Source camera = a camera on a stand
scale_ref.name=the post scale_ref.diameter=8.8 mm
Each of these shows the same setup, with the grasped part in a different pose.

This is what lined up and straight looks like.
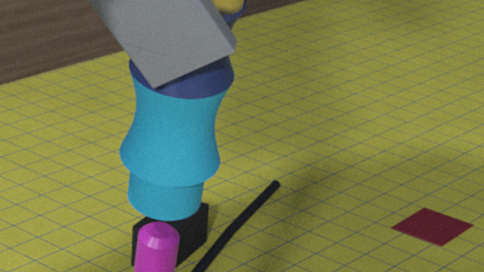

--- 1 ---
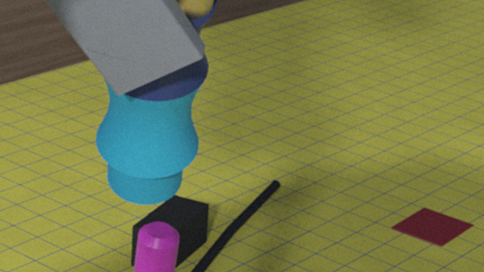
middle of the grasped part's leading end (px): (144, 177)
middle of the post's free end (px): (159, 230)
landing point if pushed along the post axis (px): (138, 226)
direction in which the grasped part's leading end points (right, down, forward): [-0.12, 0.67, 0.73]

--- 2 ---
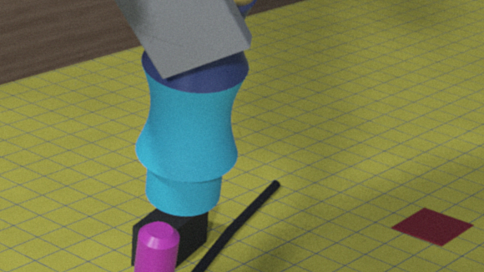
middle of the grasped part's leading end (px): (182, 193)
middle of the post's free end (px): (159, 230)
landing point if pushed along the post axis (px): (176, 238)
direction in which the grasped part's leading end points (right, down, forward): [-0.11, 0.78, 0.61]

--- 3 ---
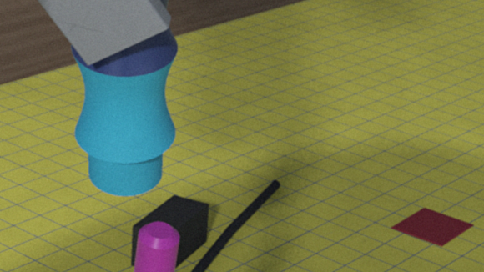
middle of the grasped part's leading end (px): (125, 173)
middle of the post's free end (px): (159, 230)
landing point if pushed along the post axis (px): (121, 210)
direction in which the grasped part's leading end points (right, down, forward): [-0.06, 0.77, 0.63]

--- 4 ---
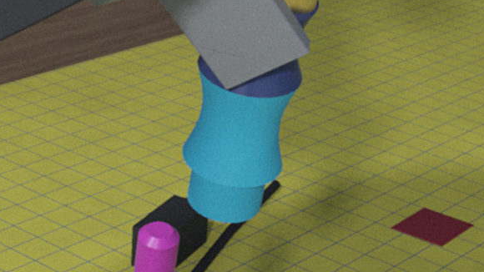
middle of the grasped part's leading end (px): (223, 200)
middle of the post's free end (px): (159, 230)
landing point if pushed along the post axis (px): (216, 240)
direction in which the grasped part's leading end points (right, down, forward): [-0.18, 0.81, 0.56]

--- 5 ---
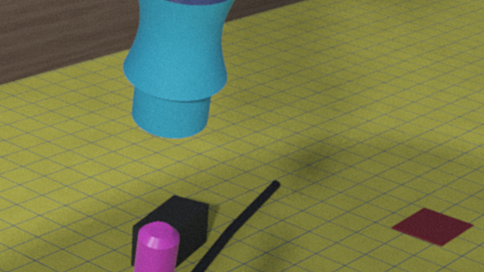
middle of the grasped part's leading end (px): (169, 116)
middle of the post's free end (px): (159, 230)
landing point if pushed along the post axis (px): (155, 220)
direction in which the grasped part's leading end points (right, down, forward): [-0.14, 0.79, 0.60]

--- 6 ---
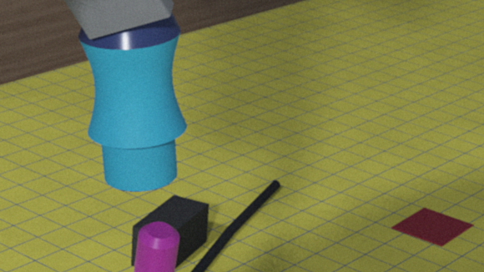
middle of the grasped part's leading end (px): (141, 176)
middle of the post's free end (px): (159, 230)
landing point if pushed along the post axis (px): (137, 209)
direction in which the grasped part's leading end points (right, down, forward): [0.03, 0.91, 0.42]
